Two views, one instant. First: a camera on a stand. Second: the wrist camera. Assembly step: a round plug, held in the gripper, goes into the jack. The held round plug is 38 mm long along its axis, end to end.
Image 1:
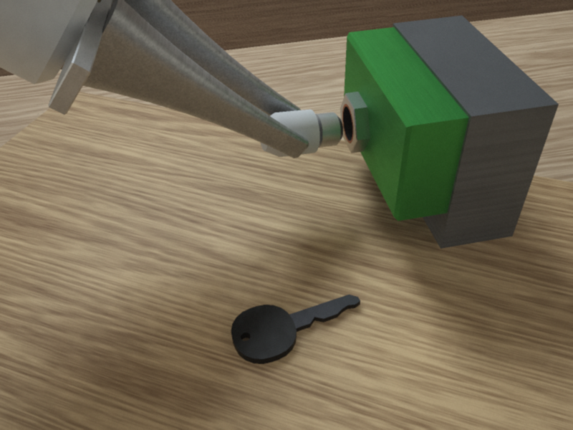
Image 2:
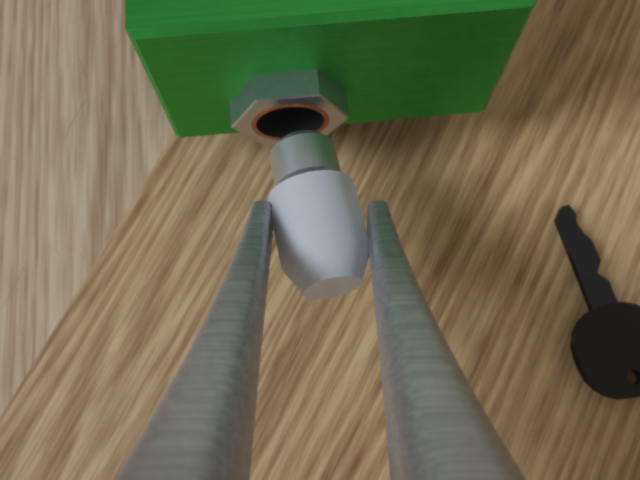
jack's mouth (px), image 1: (347, 123)
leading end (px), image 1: (338, 128)
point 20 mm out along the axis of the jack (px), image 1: (308, 129)
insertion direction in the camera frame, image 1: [0.98, -0.15, 0.13]
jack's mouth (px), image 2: (290, 123)
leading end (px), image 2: (299, 143)
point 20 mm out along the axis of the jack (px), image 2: (297, 199)
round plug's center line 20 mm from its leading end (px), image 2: (316, 215)
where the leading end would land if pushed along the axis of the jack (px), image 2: (298, 123)
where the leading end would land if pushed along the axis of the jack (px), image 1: (348, 127)

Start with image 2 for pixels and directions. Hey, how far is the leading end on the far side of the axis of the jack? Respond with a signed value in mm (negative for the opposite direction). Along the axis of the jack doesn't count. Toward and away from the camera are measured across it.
+1

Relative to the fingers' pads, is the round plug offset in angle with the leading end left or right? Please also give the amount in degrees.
12° left

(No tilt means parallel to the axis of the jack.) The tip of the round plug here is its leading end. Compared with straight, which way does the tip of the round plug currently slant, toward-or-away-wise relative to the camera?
Away from the camera

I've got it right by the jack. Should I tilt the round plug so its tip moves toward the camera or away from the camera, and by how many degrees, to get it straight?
Tip toward the camera, 6°

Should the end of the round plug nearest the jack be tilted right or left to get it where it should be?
right

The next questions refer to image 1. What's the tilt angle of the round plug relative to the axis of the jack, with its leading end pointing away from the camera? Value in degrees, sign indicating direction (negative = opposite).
+9

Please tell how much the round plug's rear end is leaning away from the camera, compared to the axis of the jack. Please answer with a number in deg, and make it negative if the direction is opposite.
-9
